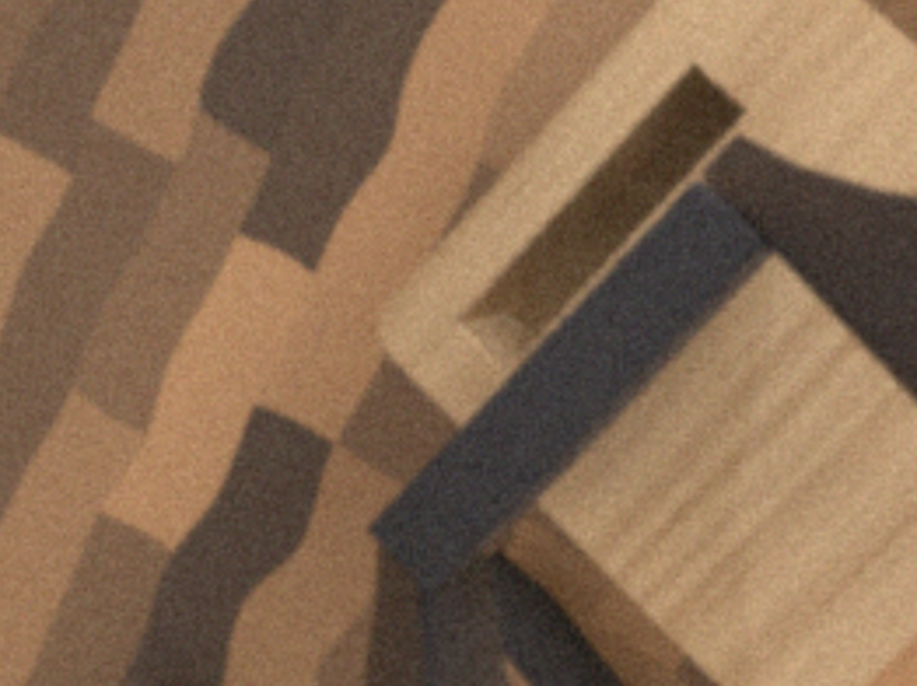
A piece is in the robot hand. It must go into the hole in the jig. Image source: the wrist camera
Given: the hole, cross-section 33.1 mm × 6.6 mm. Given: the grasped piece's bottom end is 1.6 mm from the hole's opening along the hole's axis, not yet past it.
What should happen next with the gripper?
Tilt the piece's tail end 5 degrees left, pivoting on its leading end. Move the piece 3.7 mm left and 11.9 mm toward the top of the picture. Then push it straight in.
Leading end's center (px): [634, 350]
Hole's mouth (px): [597, 220]
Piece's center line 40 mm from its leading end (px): [576, 381]
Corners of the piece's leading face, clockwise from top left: [732, 196], [784, 243], [538, 501], [489, 453]
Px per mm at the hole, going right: 10.6
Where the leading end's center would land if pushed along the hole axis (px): [637, 348]
